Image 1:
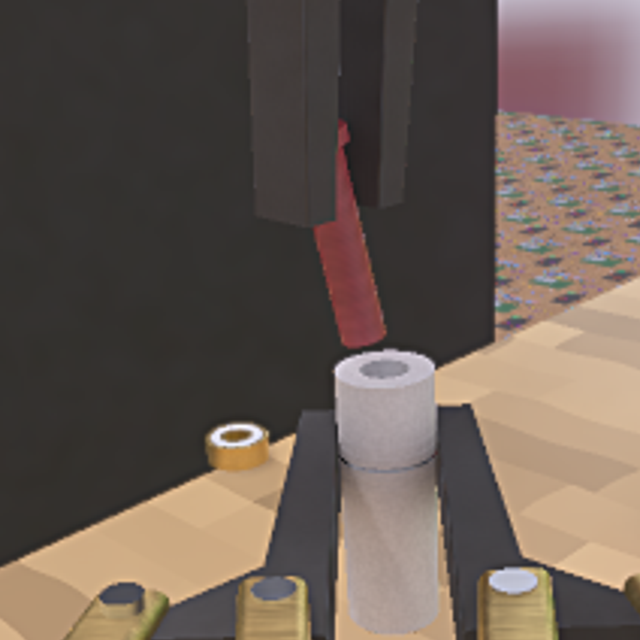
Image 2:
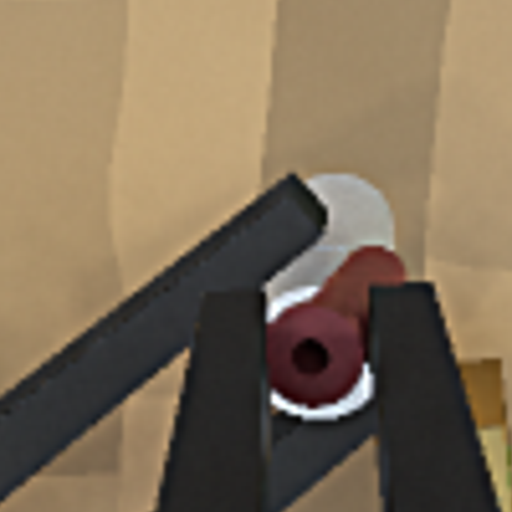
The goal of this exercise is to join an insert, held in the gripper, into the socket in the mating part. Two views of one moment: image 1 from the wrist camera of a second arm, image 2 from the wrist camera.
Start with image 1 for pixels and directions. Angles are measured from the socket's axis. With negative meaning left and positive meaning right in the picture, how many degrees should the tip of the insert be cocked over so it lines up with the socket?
-10°
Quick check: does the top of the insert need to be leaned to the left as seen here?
No.
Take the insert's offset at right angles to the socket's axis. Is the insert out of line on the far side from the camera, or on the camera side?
On the far side from the camera, 9.0 mm.
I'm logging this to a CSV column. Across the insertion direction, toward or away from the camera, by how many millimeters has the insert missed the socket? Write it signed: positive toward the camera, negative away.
-9.0
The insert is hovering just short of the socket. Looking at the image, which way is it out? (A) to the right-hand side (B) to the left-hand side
B
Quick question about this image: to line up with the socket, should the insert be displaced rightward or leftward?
It should be displaced rightward.
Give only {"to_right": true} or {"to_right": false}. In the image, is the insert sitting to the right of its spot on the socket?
{"to_right": false}
